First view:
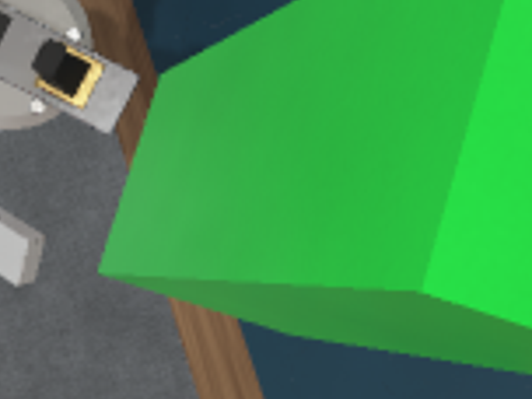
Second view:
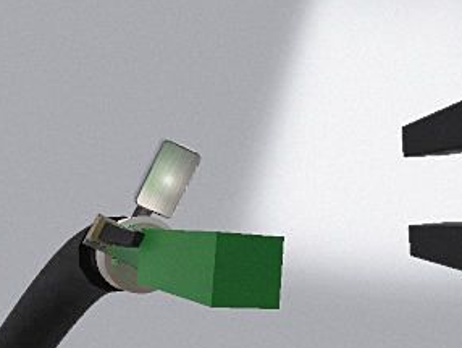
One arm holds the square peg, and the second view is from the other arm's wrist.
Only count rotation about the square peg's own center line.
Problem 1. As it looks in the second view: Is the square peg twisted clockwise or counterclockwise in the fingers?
Counterclockwise
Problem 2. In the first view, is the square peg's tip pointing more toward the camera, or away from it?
Away
